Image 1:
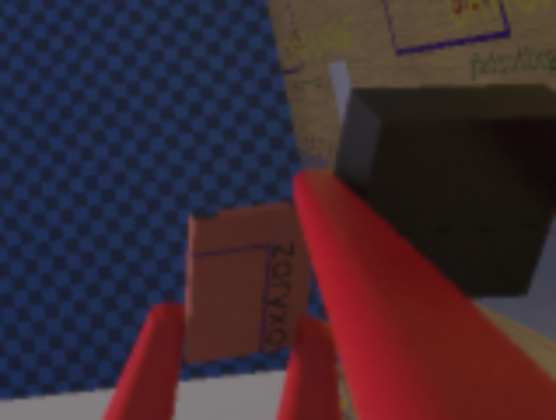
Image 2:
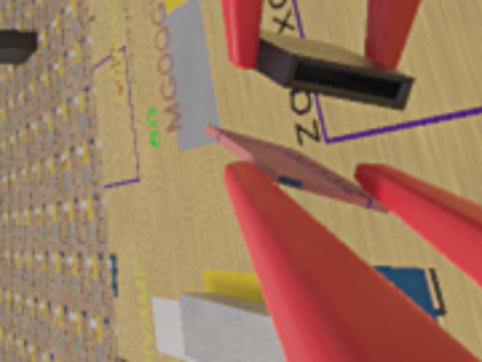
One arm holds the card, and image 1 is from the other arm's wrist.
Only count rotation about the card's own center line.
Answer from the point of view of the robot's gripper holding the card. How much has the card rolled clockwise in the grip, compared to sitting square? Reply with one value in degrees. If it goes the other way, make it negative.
15.9
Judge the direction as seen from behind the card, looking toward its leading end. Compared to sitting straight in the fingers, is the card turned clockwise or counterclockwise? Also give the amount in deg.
15.9° clockwise
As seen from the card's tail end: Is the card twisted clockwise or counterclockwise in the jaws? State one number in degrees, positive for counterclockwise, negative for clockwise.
-15.9
